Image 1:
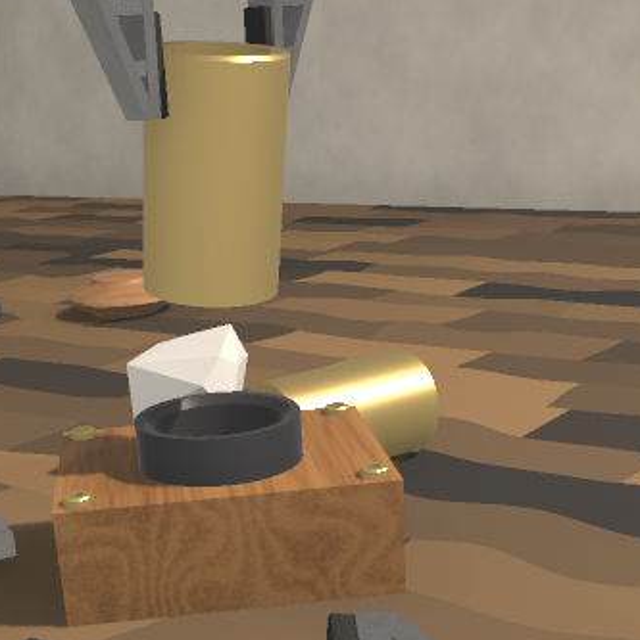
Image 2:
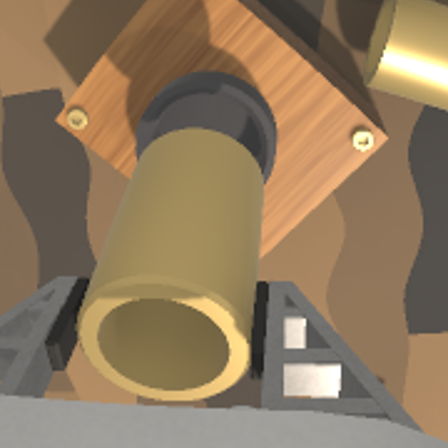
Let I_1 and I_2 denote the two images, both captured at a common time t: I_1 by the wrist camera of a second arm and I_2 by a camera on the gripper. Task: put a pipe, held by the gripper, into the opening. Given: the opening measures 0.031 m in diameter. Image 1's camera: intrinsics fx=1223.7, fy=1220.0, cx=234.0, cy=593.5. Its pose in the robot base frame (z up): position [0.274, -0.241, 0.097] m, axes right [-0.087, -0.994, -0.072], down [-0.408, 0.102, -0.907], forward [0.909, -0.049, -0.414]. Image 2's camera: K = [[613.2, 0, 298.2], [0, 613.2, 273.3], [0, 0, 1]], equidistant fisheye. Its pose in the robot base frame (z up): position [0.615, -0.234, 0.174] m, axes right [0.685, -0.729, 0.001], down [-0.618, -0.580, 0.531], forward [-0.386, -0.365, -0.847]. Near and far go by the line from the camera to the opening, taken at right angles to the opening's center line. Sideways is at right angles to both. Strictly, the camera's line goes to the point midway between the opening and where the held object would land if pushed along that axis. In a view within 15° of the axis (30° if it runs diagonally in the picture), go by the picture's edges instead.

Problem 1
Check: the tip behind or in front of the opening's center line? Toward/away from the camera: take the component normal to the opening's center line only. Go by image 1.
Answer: Behind
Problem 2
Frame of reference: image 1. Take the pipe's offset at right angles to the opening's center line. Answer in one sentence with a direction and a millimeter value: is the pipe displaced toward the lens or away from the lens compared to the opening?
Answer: It is displaced 2.9 mm away from the lens.
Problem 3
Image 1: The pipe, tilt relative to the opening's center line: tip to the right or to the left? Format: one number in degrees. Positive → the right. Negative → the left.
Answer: -6
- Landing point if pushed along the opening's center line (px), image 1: x=220, y=410
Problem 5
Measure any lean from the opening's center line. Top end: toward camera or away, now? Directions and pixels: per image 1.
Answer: toward
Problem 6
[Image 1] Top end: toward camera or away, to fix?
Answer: away
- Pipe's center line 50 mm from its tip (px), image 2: x=163, y=346
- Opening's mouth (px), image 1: x=217, y=413
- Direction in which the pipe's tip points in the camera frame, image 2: [-0.01, -0.64, 0.77]
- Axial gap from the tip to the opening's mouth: 29.0 mm
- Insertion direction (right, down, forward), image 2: [0.00, -0.53, 0.85]
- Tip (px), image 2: x=198, y=187
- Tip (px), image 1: x=210, y=287
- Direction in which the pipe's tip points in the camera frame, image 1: [-0.04, 0.87, 0.49]
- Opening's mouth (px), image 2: x=204, y=149
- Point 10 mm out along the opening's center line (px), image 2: x=199, y=163
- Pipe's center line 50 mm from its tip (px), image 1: x=217, y=50
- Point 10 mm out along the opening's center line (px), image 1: x=214, y=372
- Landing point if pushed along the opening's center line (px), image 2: x=213, y=144
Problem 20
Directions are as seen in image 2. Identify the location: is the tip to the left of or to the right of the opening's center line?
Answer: Right
